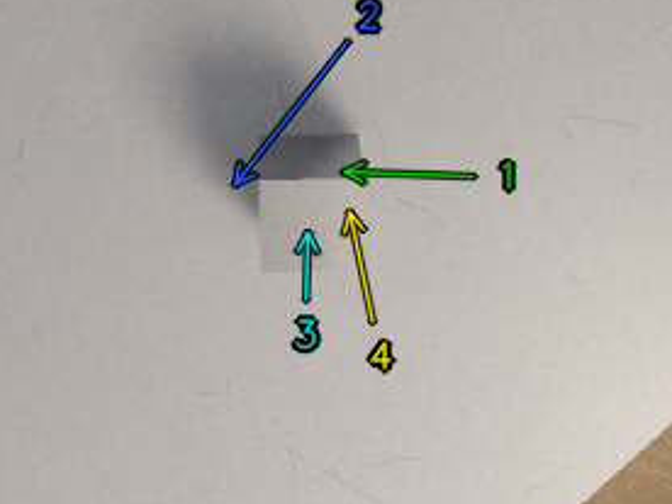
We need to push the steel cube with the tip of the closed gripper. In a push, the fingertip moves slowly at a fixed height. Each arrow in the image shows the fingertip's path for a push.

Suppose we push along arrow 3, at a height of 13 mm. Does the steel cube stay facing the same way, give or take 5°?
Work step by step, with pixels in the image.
The push goes from (306, 300) to (307, 232).
In the image, it goes mostly up.
The center of mass is at (309, 203).
The push's line passes through the center of mass.
Pushing up, through the center of mass, slides it with almost no turn.
Answer: Yes.
